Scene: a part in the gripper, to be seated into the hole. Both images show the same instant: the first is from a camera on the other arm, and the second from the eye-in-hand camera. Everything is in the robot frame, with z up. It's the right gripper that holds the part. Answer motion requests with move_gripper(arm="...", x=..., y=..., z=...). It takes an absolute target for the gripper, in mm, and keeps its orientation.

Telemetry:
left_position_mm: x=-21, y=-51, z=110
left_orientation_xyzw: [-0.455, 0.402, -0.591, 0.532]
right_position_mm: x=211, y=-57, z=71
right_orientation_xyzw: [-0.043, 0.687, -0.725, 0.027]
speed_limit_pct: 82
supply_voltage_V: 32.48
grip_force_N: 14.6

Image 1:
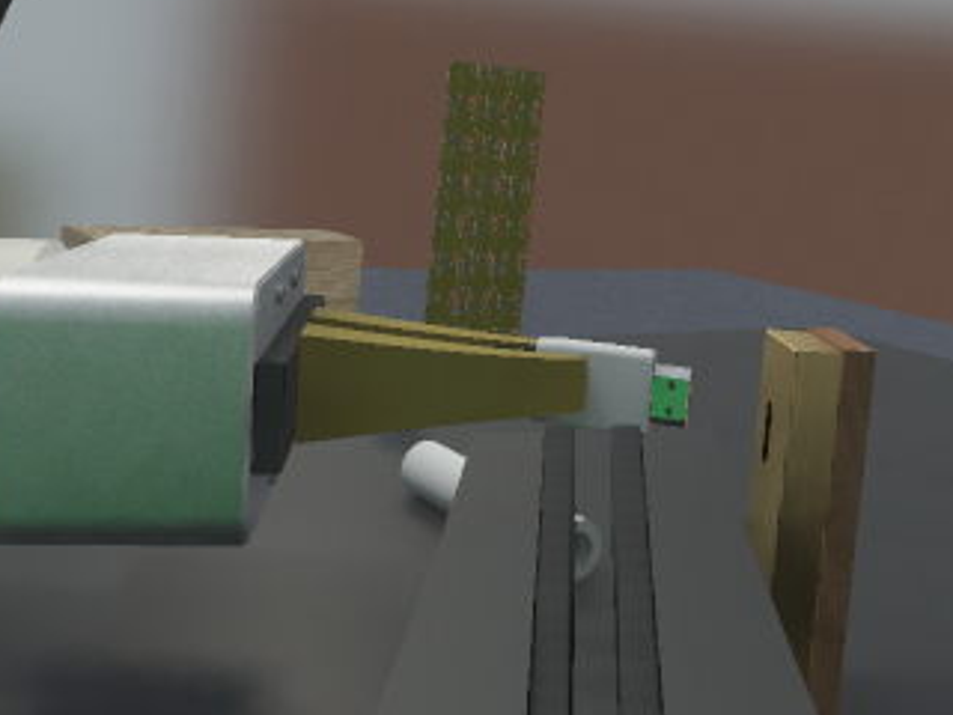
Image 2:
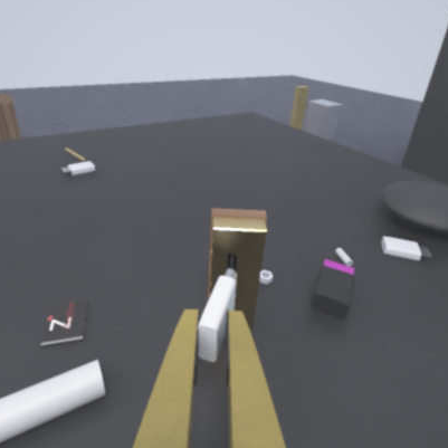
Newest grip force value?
14.6 N
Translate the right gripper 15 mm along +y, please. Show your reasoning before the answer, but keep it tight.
Now at x=211, y=-57, z=71
Move by x=0, y=15, z=0
x: 211 + 0 = 211
y: -57 + 15 = -42
z: 71 + 0 = 71
=> move_gripper(arm="right", x=211, y=-42, z=71)
